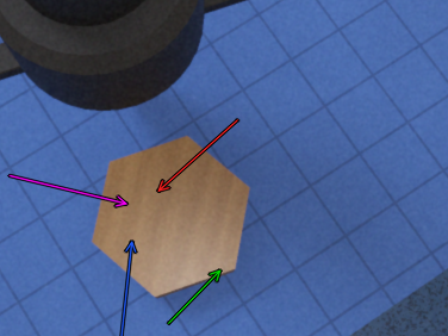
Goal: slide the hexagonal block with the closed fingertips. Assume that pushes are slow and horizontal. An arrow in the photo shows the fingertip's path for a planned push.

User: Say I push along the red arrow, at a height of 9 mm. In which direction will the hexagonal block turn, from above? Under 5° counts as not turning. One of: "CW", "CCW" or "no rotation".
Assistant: CCW
